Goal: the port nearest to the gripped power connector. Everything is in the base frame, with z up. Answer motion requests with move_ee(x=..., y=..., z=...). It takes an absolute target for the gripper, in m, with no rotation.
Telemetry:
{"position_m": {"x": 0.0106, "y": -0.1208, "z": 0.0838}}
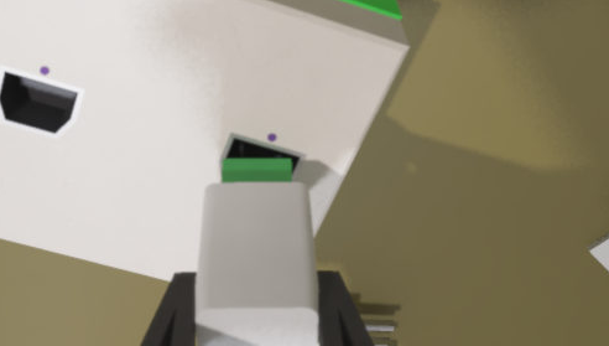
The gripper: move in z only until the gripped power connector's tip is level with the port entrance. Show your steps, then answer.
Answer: Now at {"x": 0.0106, "y": -0.1208, "z": 0.0838}
Move by {"x": 0.0000, "y": 0.0000, "z": -0.0014}
x: 0.0106 + 0.0000 = 0.0106
y: -0.1208 + 0.0000 = -0.1208
z: 0.0838 - 0.0014 = 0.0824
So: move_ee(x=0.0106, y=-0.1208, z=0.0824)
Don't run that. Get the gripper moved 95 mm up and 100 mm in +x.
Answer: move_ee(x=0.1106, y=-0.1208, z=0.1788)
